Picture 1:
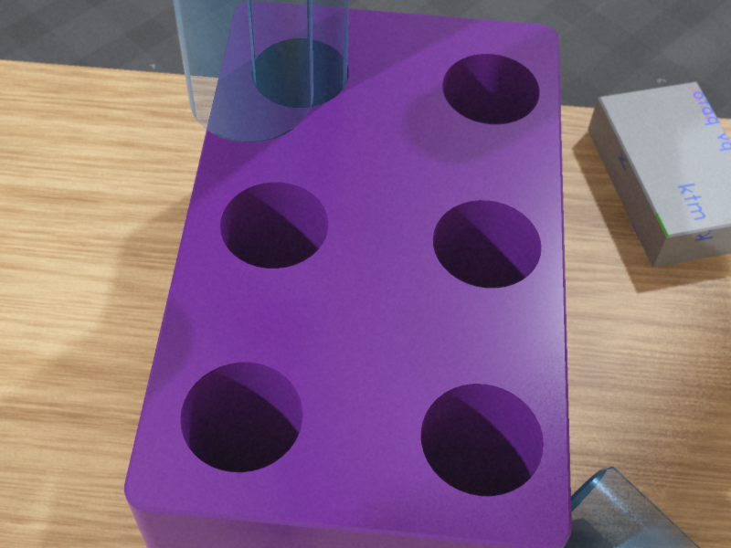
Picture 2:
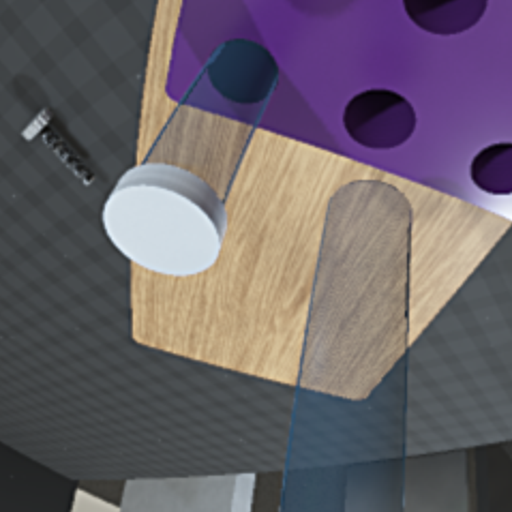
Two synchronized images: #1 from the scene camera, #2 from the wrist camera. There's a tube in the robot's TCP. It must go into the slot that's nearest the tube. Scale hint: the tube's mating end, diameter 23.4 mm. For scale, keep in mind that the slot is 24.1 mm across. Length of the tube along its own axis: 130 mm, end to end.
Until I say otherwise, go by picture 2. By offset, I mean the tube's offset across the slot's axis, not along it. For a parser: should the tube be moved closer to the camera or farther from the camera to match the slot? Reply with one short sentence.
It should be moved closer to the camera.
